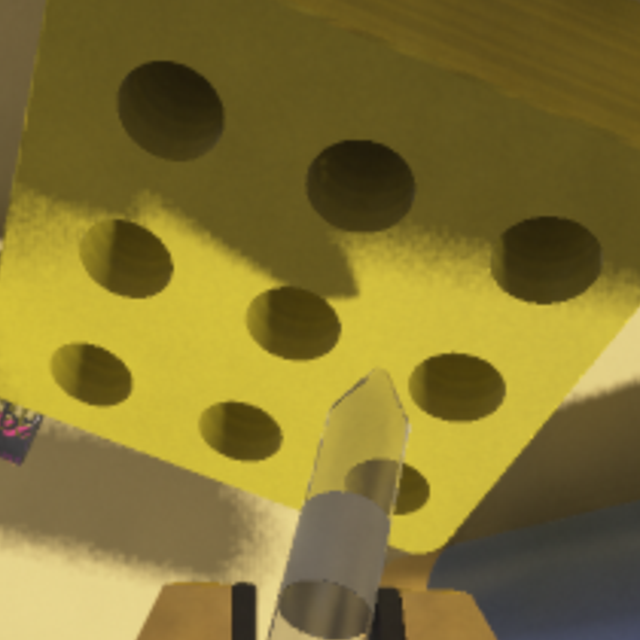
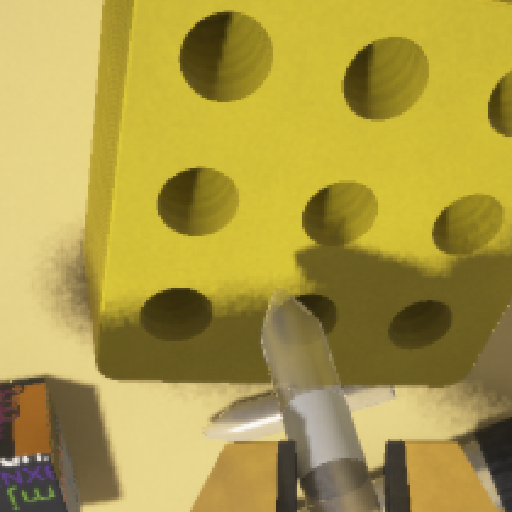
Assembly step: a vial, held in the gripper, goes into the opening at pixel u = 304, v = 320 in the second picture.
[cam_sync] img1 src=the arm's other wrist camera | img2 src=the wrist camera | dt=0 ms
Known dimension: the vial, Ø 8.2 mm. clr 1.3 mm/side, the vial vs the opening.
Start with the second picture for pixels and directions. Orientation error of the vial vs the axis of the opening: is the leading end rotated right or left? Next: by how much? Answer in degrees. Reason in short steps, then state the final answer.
Leading end at (279, 293)
30 mm back along its center line: (333, 475)
If it were straight, that would be at (328, 471)
The difference has a component of 3.1 px right
At about 8.6 px/mm, that's 3.1 / 8.6 = 0.4 mm
Its rear end leans asin(0.4 / 30) = 1° that way, so its leading end points left
So: left, 1°

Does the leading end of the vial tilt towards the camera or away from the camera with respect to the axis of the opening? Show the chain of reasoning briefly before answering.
If it were straight, the vial would be seen about 44° from end-on
It's seen about 46° from end-on
Its rear end leans 46 - 44 = 2° away from the camera, so its leading end points towards the camera
So: towards

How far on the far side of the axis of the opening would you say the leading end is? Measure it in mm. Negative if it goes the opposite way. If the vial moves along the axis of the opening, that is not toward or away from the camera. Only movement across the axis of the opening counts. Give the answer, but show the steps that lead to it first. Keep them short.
The second picture: leading end at (279, 293), opening at (304, 320)
The first picture: leading end at (379, 375), opening at (360, 188)
Let g be the gap along the axis, d the offset away from the second picture's camera, and s the offset to the right in the second picture
s ≈ -2.4 mm
In the second picture it looks -4.4 mm out along the axis: 0.72 g + 0.69 d + 0.01 s = -4.4
In the first picture it looks 17.5 mm out along the axis: 0.58 g - 0.78 d + 0.22 s = 17.5
Solving: g = 9.4 mm, d = -16.1 mm
So: -16.1

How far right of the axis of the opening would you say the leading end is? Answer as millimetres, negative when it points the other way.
-2.4
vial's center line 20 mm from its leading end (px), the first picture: (345, 519)
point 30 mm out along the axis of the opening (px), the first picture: (304, 403)
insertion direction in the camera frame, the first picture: [0.24, -0.75, 0.62]
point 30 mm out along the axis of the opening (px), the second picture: (349, 475)
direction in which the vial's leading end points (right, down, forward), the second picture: [-0.23, -0.82, 0.53]
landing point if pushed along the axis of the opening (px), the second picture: (266, 247)
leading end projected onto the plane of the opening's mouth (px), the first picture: (391, 315)
